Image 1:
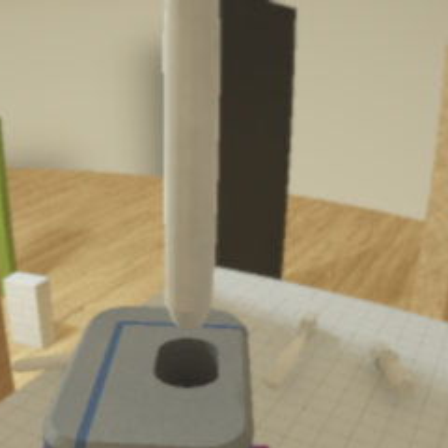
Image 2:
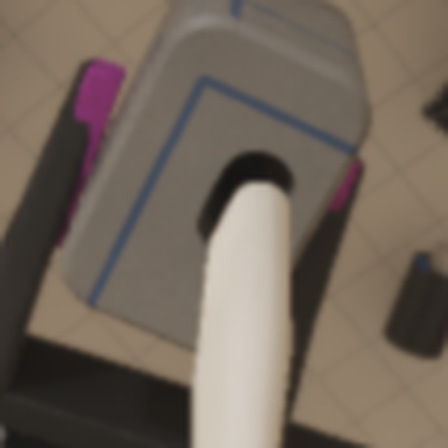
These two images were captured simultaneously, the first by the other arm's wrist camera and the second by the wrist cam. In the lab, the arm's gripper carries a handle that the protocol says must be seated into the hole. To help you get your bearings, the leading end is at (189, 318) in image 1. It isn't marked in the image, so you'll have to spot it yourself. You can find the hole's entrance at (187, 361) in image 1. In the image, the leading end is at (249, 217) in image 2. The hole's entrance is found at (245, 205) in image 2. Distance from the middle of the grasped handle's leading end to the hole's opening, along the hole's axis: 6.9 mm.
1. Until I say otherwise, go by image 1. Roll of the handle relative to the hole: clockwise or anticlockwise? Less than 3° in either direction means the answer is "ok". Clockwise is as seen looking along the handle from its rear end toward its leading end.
ok
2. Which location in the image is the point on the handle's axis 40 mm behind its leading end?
(192, 49)
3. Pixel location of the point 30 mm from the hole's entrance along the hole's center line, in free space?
(191, 170)
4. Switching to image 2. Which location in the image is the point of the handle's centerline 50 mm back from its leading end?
(239, 414)
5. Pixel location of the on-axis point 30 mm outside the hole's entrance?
(240, 302)
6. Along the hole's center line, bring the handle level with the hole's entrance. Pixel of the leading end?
(250, 198)
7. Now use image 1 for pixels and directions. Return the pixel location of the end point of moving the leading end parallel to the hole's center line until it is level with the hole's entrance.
(188, 357)
